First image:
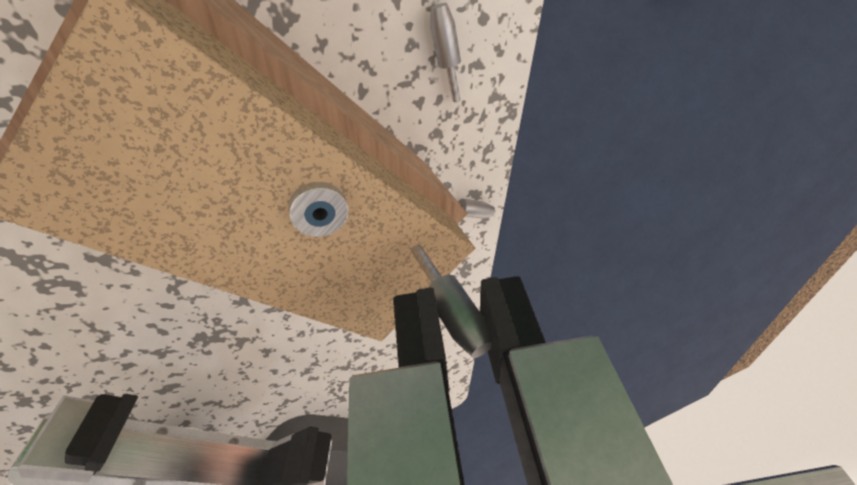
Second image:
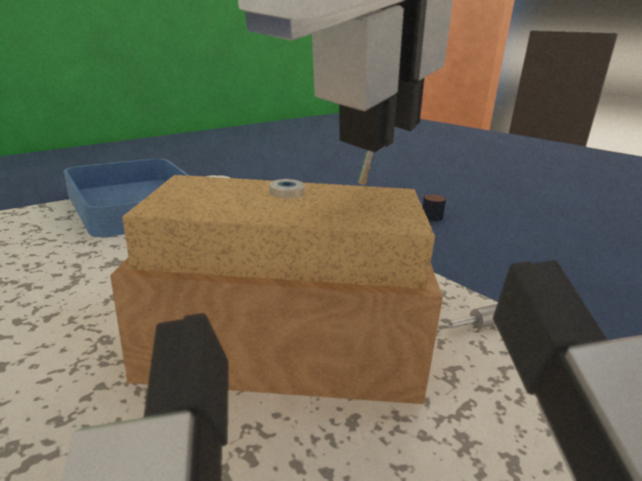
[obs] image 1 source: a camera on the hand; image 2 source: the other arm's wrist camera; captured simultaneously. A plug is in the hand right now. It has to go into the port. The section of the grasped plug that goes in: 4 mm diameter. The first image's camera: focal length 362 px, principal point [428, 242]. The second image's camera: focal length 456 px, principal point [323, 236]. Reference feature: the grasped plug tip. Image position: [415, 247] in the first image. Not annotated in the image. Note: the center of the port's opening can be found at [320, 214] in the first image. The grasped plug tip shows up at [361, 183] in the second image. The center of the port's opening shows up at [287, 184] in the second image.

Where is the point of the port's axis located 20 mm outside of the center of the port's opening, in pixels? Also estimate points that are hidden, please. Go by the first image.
[331, 257]
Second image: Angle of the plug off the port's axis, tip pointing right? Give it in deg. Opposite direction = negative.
-10.5
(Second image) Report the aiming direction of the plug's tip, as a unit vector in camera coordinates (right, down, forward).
[-0.23, 0.88, 0.42]
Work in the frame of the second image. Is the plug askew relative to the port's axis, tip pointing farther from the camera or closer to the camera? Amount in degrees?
1.3° farther
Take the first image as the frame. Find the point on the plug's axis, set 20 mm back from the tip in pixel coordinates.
[444, 291]
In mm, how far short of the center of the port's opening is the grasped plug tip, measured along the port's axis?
0.4 mm
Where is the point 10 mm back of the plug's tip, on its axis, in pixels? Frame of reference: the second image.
[367, 163]
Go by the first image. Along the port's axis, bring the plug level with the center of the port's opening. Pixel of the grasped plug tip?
[415, 246]
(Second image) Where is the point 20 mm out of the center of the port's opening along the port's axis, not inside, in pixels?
[287, 139]
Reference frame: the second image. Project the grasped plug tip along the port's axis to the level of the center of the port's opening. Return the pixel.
[361, 184]
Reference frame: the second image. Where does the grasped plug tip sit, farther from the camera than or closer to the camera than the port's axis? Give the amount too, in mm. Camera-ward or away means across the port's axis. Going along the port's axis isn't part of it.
5.2 mm farther
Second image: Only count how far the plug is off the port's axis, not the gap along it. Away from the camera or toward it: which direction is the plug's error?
Away from the camera.
